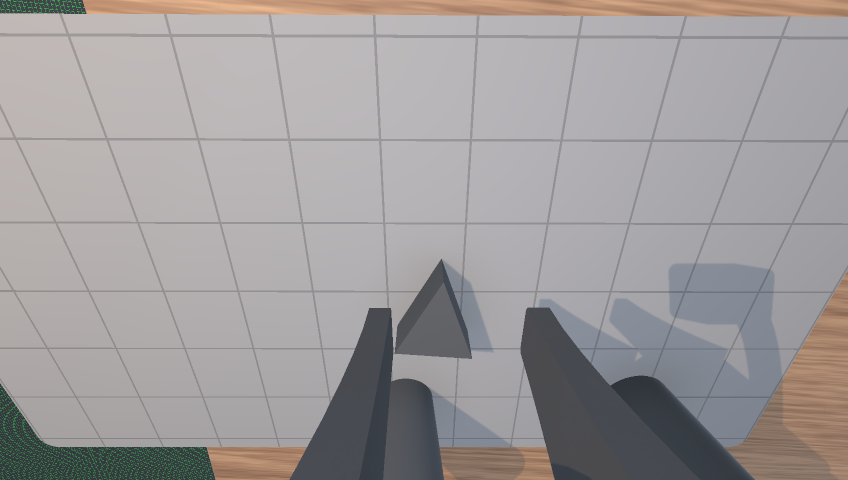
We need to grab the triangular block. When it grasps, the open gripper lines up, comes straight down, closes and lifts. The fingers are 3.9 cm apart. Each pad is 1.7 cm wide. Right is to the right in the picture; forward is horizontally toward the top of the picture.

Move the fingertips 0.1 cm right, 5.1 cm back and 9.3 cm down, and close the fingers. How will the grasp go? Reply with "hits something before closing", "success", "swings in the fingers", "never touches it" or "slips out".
never touches it

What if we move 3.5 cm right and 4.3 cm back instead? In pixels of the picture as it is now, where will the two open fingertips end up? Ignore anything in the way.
[496, 426] and [608, 425]

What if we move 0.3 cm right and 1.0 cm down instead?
[405, 308] and [525, 308]
